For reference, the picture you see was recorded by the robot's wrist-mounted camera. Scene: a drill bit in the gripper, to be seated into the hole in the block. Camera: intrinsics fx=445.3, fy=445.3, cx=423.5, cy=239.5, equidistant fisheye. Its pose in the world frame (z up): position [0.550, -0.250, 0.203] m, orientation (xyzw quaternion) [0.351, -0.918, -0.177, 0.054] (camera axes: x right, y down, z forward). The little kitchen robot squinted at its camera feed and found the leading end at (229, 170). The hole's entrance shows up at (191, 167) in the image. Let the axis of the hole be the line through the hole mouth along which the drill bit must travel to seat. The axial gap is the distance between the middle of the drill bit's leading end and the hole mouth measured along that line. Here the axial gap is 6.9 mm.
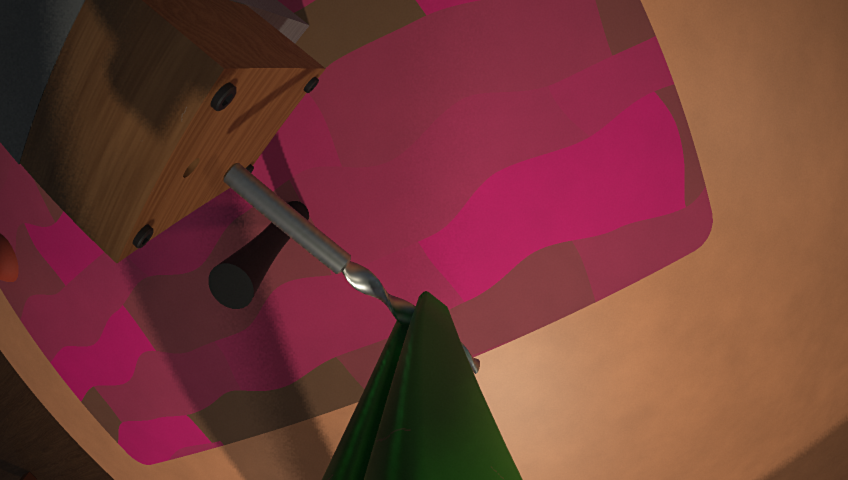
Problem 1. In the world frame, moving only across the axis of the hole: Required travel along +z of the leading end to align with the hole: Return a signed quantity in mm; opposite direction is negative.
+1.1

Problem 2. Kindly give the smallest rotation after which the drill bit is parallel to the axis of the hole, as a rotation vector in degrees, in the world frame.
[0, 0, 0]

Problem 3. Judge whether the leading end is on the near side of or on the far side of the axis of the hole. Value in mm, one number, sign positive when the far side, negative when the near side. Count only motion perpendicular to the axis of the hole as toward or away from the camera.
-1.1

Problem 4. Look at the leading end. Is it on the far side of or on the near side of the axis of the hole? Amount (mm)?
1.1 mm to the near side

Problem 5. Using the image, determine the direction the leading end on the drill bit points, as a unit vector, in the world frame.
[1.00, 0.00, 0.00]

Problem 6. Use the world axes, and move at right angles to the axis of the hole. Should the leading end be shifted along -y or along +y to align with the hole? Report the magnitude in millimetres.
4.5 mm +y

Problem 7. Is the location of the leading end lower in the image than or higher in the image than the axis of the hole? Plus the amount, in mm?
4.5 mm higher

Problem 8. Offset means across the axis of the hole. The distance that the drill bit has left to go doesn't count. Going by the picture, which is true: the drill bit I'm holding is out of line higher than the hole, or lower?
higher

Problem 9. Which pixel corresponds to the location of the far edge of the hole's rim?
(194, 169)

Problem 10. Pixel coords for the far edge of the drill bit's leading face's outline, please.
(230, 172)

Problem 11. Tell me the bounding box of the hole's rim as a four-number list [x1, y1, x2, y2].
[183, 158, 199, 177]

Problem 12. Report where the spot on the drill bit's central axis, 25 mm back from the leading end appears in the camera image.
(325, 250)

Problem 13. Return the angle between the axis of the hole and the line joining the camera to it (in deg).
74

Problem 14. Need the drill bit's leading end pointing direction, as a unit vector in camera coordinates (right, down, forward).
[-0.75, -0.63, -0.22]

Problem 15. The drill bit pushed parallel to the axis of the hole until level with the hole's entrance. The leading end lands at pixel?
(204, 149)

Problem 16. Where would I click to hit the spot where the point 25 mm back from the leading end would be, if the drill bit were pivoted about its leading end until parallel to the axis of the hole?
(325, 250)
